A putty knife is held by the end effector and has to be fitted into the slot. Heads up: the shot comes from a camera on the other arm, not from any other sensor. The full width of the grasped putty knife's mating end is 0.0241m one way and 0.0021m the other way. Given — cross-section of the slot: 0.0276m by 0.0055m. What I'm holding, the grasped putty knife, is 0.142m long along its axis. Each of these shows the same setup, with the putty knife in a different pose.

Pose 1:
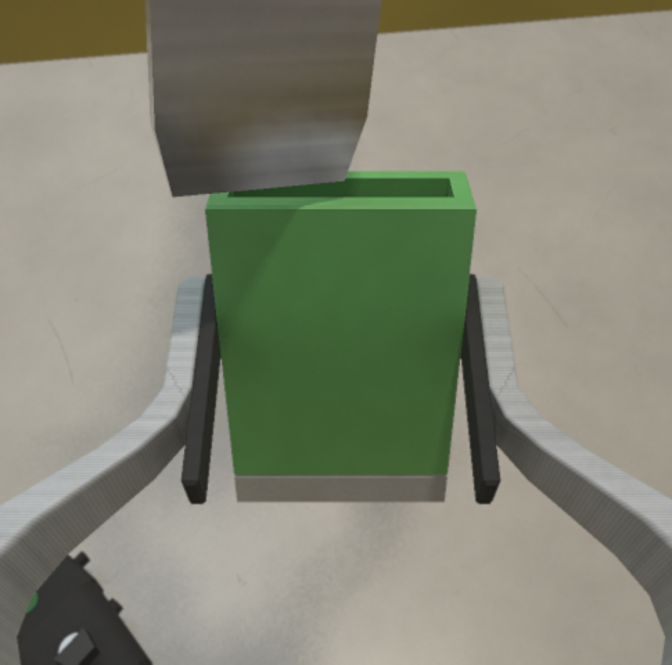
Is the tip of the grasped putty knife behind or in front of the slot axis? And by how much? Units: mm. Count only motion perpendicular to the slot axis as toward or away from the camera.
In front, 7 mm

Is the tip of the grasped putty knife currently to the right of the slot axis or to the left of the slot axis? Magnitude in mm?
Left, 10 mm

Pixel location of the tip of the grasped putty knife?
[260, 186]

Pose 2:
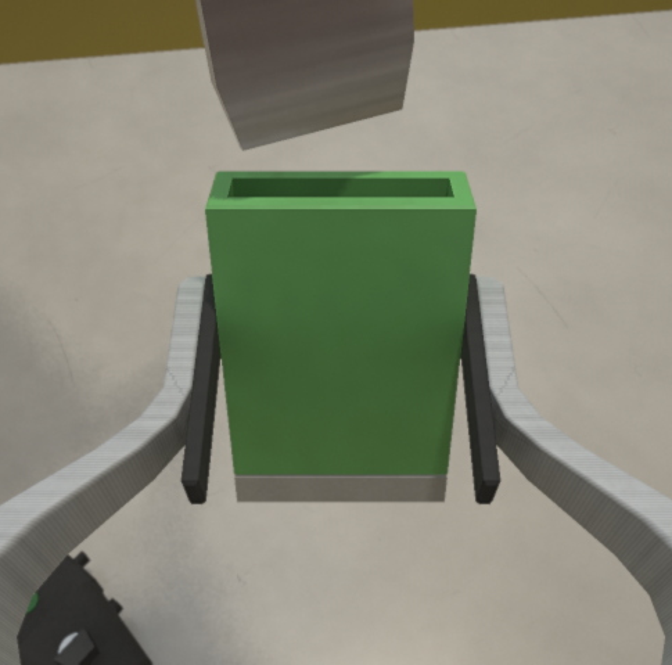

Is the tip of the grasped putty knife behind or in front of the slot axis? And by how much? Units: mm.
0 mm

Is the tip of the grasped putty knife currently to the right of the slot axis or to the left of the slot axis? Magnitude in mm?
Left, 2 mm

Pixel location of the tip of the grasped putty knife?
[323, 128]

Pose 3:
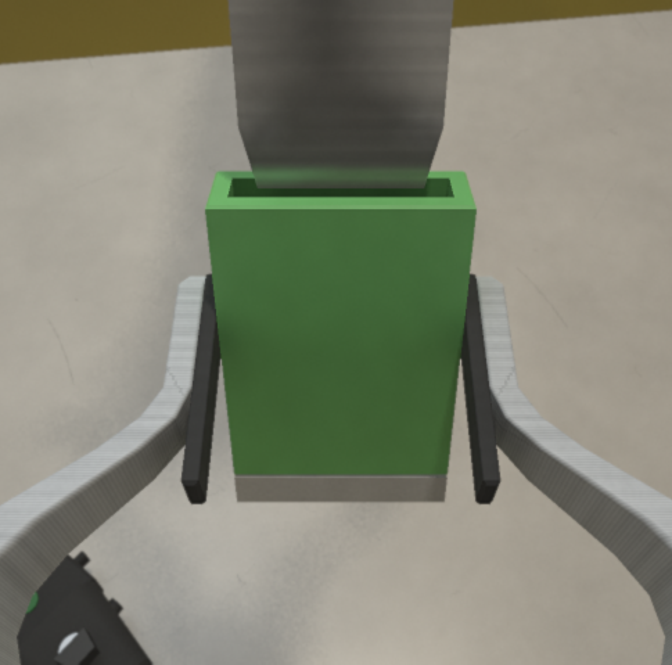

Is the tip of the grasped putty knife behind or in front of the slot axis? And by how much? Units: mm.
0 mm

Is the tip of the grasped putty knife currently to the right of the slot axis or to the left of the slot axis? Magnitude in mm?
0 mm

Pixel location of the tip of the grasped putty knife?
[340, 186]
